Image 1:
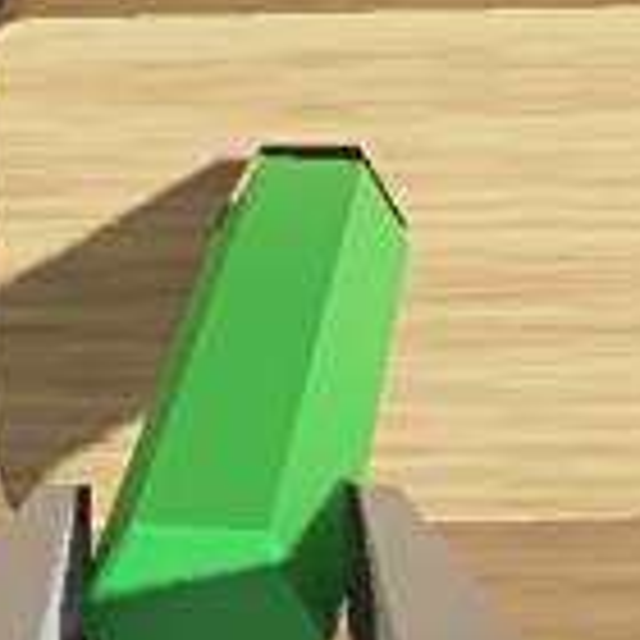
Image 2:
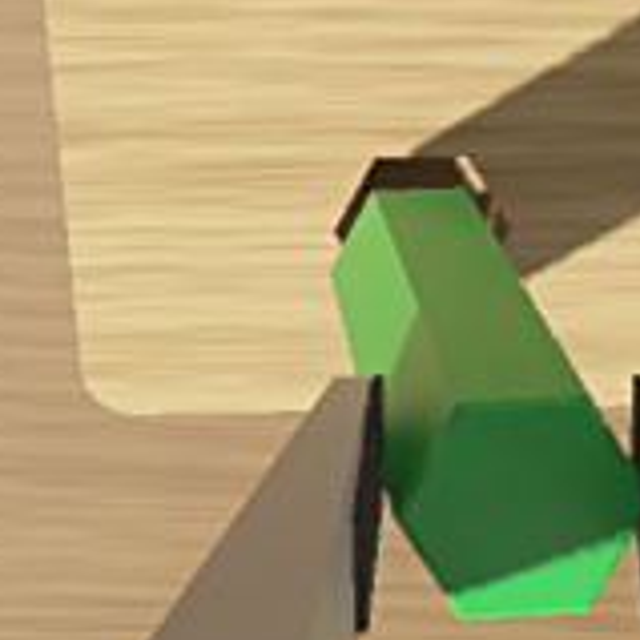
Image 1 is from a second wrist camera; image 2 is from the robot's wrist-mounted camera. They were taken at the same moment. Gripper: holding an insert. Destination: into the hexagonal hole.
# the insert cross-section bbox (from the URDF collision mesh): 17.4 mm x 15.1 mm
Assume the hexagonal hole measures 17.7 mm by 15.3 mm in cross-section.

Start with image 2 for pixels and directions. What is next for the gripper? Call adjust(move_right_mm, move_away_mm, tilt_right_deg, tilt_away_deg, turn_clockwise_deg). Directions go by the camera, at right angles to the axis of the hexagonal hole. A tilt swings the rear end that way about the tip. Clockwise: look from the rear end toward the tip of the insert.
adjust(-0.1, -0.9, -8, 8, -1)
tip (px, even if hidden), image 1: x=312, y=237
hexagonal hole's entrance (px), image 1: x=310, y=226
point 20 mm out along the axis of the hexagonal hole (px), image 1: x=319, y=290
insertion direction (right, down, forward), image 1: [-0.01, -0.35, 0.94]
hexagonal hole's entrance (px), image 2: x=422, y=230
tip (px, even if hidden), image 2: x=419, y=265
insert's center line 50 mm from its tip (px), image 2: x=493, y=435
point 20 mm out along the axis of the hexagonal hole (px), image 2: x=413, y=310
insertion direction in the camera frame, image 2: [0.00, -0.35, 0.94]
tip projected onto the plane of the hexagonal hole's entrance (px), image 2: x=422, y=239
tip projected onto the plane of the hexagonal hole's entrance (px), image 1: x=309, y=216
